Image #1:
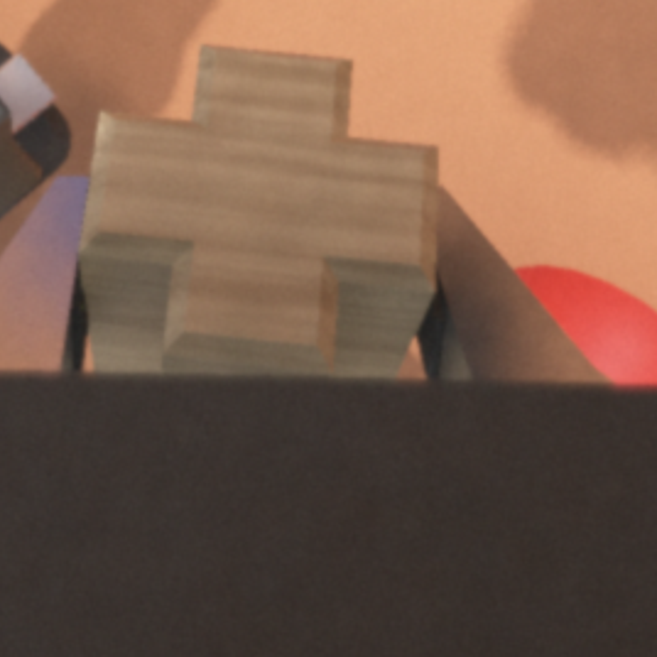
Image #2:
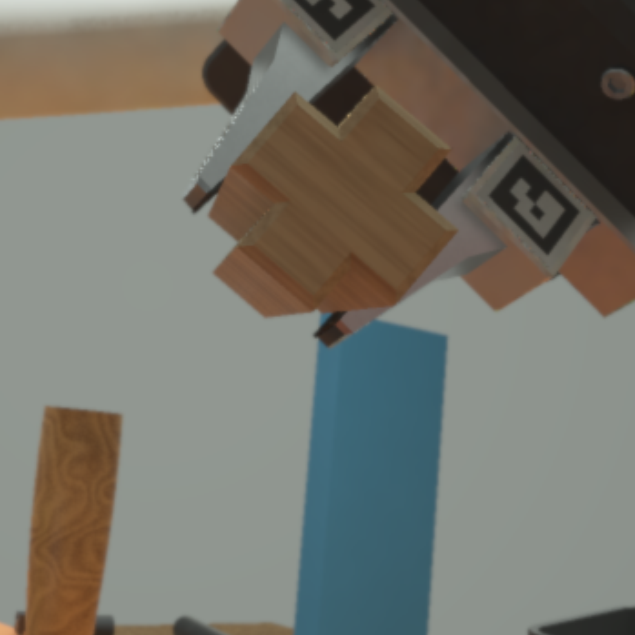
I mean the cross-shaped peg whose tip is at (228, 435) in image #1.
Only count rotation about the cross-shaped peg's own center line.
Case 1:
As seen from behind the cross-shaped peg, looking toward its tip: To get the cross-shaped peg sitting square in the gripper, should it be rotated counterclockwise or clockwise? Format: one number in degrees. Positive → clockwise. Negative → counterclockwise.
-5.2
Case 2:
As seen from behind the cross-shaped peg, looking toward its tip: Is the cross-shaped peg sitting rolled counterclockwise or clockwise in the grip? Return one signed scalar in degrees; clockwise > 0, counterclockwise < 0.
5.2
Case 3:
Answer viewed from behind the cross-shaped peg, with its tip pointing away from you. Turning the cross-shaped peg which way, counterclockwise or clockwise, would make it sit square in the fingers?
counterclockwise
